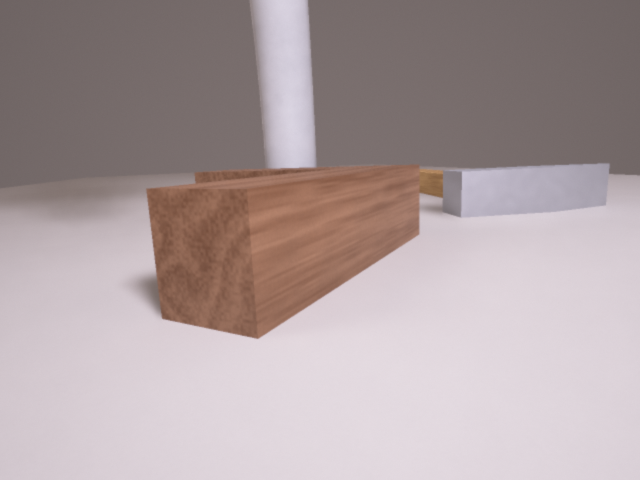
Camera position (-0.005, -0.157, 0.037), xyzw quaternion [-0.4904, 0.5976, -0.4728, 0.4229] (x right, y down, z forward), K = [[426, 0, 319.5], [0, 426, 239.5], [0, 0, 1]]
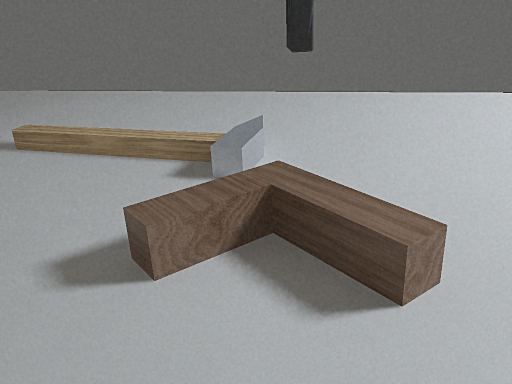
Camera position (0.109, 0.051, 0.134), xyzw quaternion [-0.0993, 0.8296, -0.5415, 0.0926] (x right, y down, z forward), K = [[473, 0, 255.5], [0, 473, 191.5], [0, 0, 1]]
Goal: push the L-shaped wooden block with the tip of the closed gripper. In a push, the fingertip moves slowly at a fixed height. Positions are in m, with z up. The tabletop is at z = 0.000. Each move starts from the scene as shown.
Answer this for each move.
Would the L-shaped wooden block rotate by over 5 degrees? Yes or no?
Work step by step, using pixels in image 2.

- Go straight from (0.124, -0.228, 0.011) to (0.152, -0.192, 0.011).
Center of mass: (279, 220)
Path: (359, 196) to (305, 218)
The line of the push goes through the center of mass.
That leaves almost no lever to turn it.
Answer: No

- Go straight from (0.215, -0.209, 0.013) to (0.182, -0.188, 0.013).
Center of mass: (279, 220)
Path: (212, 196) to (252, 214)
Looking along the push, its line passes 0.001 m right of the center of mass.
That leaves almost no lever to turn it.
Answer: No

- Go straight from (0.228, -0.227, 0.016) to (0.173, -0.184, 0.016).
Center of mass: (279, 220)
Path: (203, 179) to (266, 213)
The line of the push goes through the center of mass.
That leaves almost no lever to turn it.
Answer: No

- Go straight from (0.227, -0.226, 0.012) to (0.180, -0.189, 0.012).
Center of mass: (279, 220)
Path: (204, 185) to (257, 214)
The line of the push goes through the center of mass.
That leaves almost no lever to turn it.
Answer: No
